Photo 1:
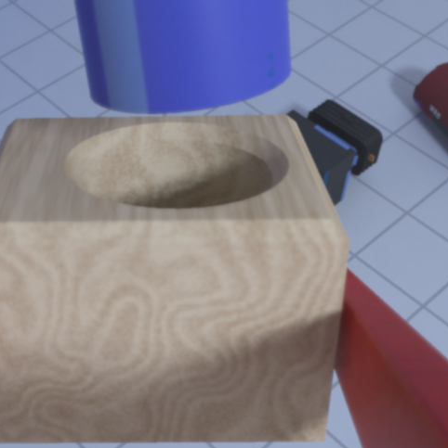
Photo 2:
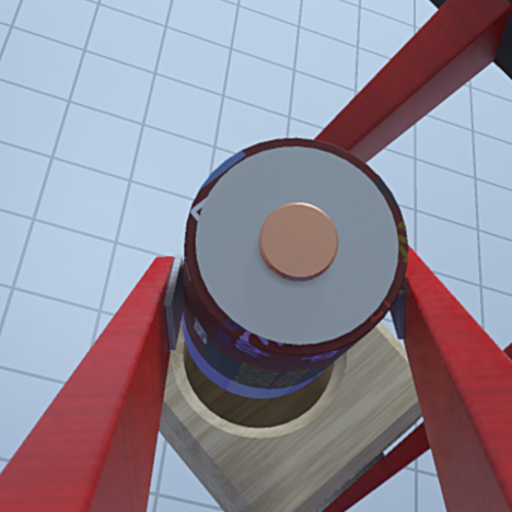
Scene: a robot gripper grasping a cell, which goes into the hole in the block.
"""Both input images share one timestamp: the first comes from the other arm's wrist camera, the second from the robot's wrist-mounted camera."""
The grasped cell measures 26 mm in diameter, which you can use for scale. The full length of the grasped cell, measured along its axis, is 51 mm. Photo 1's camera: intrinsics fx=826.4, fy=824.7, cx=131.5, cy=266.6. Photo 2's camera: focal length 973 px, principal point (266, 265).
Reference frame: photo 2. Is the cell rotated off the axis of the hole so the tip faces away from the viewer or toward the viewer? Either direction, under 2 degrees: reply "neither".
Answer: Away
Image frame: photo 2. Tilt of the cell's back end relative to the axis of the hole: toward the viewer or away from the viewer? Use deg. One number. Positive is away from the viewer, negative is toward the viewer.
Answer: -6.2
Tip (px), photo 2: (260, 319)
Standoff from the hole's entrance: 11.3 mm
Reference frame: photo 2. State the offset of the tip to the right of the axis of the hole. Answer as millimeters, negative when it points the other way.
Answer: -0.3
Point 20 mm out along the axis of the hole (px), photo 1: (176, 12)
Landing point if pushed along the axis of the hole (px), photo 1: (188, 164)
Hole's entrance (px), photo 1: (175, 160)
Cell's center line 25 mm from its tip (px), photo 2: (276, 288)
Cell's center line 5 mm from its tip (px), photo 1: (185, 44)
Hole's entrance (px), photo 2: (259, 349)
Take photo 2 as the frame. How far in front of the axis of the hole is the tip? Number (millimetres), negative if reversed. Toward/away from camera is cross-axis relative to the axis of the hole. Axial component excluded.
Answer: -2.1
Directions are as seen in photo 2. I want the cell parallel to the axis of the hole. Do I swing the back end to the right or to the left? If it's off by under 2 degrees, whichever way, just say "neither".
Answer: Left
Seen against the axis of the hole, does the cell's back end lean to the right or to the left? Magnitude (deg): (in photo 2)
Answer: 3.8 degrees right
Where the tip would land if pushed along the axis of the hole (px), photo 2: (258, 337)
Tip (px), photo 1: (189, 82)
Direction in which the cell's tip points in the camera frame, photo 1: [0.14, 0.88, 0.46]
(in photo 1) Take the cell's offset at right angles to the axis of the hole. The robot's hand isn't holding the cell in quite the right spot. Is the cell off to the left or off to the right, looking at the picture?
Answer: It's off to the right.
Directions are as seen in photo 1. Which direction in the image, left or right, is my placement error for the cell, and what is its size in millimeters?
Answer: Right, 1.8 mm
